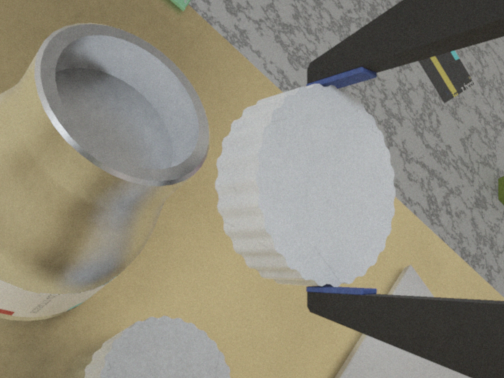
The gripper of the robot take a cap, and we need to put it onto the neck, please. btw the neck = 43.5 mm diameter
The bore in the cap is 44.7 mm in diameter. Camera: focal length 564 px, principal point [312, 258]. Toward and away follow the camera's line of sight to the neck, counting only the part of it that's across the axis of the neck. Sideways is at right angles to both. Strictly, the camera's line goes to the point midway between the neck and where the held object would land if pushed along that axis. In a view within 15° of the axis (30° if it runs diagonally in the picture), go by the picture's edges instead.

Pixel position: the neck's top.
[133, 101]

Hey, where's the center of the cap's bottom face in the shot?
[292, 191]

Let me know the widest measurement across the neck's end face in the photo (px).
194 px

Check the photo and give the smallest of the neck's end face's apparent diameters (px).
124 px

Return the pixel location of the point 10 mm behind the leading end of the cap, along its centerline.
[320, 188]

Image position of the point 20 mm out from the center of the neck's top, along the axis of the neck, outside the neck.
[177, 49]

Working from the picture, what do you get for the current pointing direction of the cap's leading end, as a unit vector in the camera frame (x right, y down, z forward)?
[-0.70, 0.00, 0.71]

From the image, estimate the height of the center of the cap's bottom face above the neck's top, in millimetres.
9 mm

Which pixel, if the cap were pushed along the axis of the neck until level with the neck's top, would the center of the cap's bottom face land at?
[271, 206]

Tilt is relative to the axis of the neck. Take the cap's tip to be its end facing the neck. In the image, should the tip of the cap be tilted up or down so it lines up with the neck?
down

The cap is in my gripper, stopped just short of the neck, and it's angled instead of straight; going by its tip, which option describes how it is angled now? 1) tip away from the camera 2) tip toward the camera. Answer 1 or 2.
1

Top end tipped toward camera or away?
toward

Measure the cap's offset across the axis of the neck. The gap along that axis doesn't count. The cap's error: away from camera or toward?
Away from the camera.

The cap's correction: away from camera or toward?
Toward the camera.

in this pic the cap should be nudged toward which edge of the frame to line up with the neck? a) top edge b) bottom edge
a

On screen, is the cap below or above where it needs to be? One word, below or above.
below
